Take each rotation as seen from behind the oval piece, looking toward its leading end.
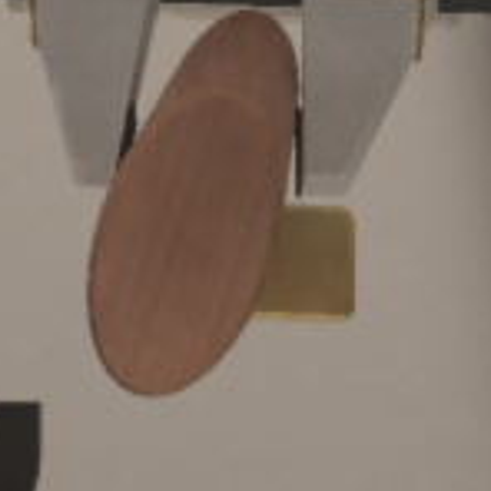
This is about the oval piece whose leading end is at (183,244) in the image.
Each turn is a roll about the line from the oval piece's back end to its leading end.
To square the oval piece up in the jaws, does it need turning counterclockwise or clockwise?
Clockwise
